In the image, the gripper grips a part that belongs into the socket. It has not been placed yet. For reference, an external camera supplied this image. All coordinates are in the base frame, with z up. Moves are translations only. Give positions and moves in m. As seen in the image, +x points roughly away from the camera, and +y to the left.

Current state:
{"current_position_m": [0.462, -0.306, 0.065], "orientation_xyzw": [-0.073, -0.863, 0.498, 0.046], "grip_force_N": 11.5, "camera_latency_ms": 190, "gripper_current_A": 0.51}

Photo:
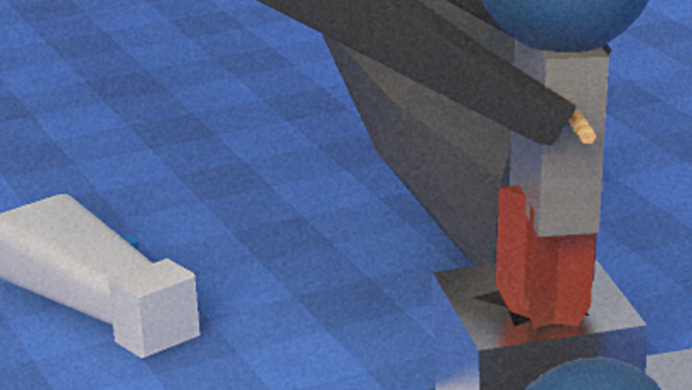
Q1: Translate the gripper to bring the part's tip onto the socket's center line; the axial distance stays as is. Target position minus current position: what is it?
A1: [0.006, 0.002, 0.000]
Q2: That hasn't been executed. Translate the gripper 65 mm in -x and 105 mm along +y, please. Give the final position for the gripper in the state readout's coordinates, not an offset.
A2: [0.397, -0.201, 0.065]
